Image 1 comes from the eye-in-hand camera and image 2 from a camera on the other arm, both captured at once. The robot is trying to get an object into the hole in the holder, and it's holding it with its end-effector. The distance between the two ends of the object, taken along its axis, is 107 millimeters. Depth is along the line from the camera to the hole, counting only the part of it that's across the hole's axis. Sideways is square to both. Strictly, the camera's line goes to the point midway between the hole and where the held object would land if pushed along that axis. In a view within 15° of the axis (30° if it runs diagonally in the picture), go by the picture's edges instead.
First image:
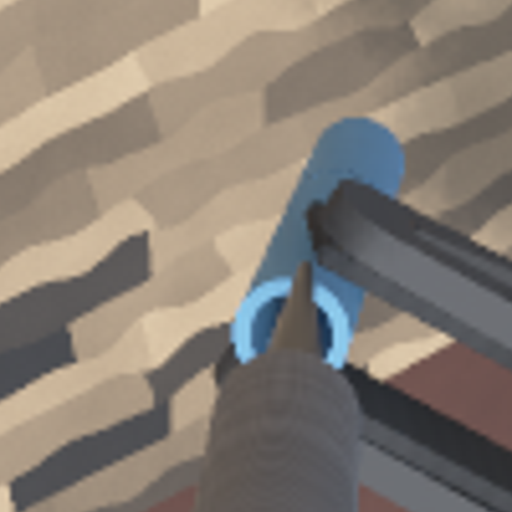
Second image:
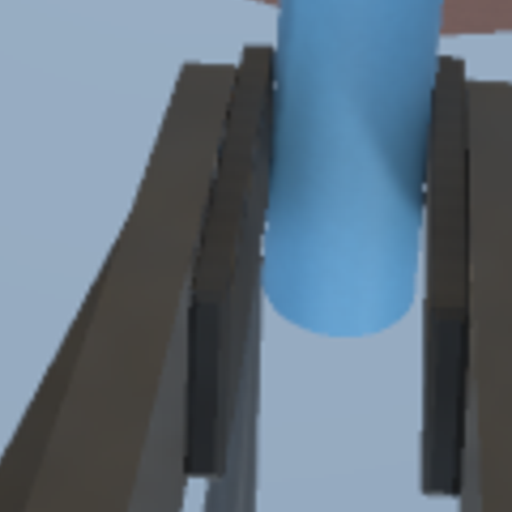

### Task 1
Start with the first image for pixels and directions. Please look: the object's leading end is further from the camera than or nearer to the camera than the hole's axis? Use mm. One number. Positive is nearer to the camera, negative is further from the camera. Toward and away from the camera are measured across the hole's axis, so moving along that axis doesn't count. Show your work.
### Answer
The first image: tip at x=305, y=268, hole at x=291, y=334
The second image: tip at x=254, y=257, hole at x=338, y=283
Let g be the gap along the axis, d the offset away from the first image's camera, and s the offset to the right in the first image
s ≈ -1.0 mm
In the first image it looks -5.9 mm out along the axis: 0.29 g + 0.96 d + 0.01 s = -5.9
In the second image it looks -1.2 mm out along the axis: 0.75 g + 0.14 d + 0.65 s = -1.2
Solving: g = 0.4 mm, d = -6.3 mm
So: 6.3

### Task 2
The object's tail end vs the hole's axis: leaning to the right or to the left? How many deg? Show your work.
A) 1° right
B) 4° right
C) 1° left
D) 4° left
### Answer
Tip at x=305, y=268
50 mm back along its center line: x=283, y=447
If it were straight, that would be at x=235, y=441
The difference has a component of 47.0 px to the right
At about 13.86 px/mm, that's 47.0 / 13.86 = 3.4 mm
Its tail end leans asin(3.4 / 50) = 4° that way, so its tip points to the left
So: B
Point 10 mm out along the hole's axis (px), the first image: x=279, y=366
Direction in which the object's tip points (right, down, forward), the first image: [0.08, -0.22, 0.97]
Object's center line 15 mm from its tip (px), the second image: x=238, y=426
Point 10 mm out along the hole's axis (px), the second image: x=330, y=392
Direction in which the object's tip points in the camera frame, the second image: [0.07, -0.92, -0.39]
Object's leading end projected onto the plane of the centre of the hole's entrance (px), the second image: x=255, y=252
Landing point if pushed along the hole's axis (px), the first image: x=305, y=267
